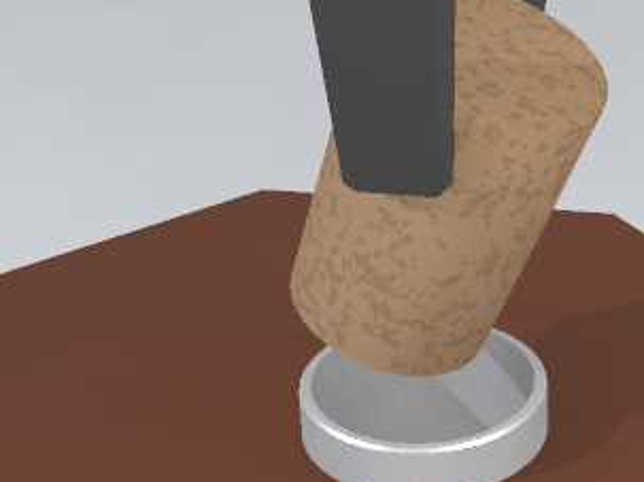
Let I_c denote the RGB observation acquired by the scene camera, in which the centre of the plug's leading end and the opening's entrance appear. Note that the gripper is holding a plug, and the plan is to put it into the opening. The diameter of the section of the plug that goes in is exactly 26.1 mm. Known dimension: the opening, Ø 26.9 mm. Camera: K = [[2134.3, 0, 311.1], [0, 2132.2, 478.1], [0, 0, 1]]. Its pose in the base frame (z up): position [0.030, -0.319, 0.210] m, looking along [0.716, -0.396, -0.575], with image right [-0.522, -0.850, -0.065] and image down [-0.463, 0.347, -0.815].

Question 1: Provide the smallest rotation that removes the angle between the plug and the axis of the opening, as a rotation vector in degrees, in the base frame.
[-12, 17, 0]
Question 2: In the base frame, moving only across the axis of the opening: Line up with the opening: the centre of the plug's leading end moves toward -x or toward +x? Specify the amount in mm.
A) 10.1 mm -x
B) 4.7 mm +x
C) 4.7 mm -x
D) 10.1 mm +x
C
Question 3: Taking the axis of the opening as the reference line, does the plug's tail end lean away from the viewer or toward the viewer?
Toward
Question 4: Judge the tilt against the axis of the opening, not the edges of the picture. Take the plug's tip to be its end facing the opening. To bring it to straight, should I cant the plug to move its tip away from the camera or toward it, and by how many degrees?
Tip toward the camera, 8.8°
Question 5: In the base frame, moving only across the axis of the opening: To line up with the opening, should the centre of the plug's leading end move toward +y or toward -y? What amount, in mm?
-y, 1.3 mm
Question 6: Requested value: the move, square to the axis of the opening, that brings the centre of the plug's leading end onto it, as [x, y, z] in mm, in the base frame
[-4.7, -1.3, 0.0]
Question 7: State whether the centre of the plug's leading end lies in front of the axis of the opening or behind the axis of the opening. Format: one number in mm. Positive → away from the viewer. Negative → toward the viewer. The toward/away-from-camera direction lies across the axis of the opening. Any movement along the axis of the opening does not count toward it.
3.2
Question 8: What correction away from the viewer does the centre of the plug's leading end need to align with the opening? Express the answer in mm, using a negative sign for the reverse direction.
-3.2
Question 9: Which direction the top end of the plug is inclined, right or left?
It is inclined to the right.
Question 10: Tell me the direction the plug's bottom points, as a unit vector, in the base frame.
[0.30, 0.20, -0.93]
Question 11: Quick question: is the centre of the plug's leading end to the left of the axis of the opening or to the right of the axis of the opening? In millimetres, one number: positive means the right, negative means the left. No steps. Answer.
-3.6
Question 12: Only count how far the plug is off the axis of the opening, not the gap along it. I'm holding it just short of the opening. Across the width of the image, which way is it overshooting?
To the left.
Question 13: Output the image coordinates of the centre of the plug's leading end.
[388, 306]
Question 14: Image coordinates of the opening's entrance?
[422, 380]
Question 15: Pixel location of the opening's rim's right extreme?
[534, 374]
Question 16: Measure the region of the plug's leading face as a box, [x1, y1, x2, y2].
[290, 240, 485, 376]
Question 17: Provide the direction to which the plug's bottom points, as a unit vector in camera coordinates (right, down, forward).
[-0.27, 0.69, 0.67]
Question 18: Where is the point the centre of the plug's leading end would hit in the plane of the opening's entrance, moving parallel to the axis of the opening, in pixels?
[391, 367]
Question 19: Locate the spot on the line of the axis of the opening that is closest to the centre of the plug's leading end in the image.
[419, 319]
